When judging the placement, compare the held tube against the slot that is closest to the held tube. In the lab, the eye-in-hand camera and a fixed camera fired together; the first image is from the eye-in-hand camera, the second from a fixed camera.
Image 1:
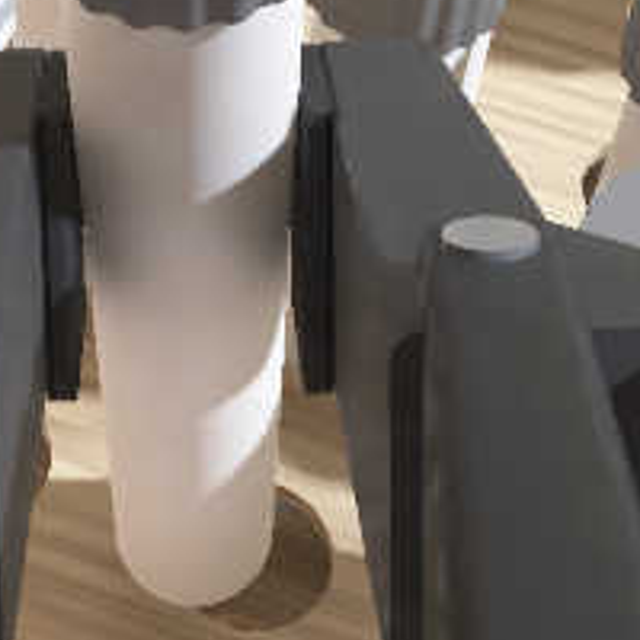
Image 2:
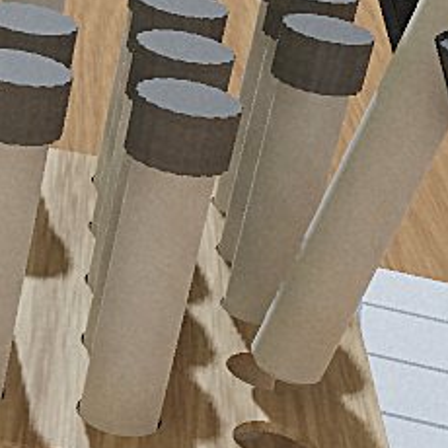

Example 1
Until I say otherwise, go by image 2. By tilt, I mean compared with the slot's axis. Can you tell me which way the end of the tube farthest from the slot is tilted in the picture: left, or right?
Right

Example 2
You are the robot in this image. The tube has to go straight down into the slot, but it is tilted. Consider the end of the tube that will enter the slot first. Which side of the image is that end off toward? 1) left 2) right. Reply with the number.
1

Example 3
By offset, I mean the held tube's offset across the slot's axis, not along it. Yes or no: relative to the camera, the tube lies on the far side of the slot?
No

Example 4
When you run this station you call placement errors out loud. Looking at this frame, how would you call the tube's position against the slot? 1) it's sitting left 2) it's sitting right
2

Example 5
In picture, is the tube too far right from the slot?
Yes

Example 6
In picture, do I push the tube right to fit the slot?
No
